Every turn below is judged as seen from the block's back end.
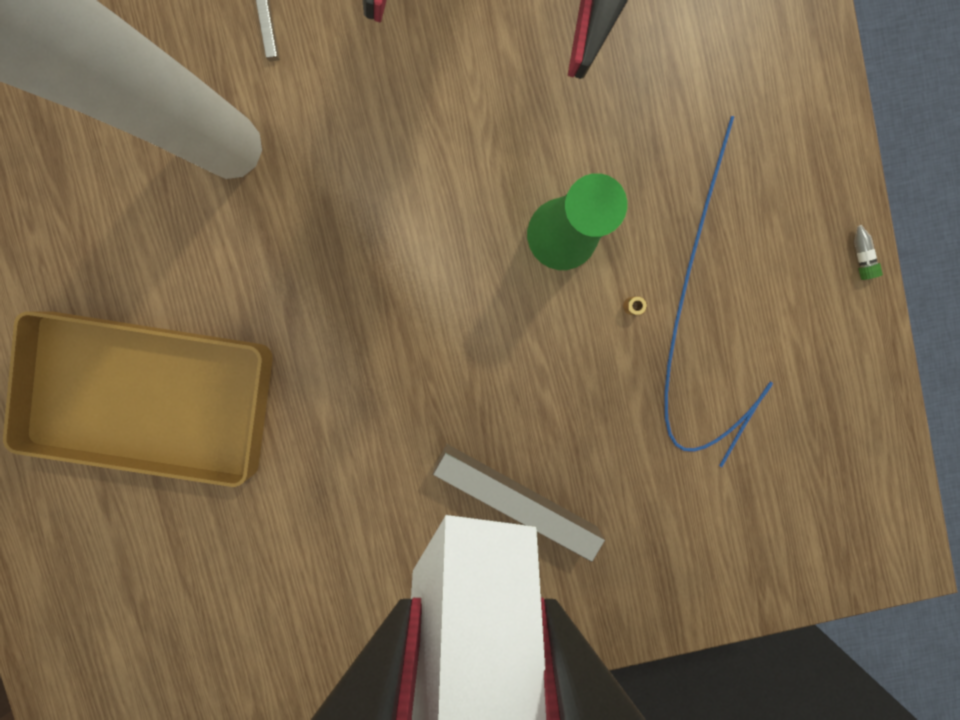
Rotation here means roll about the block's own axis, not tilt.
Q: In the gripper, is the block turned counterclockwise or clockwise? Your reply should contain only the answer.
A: Clockwise
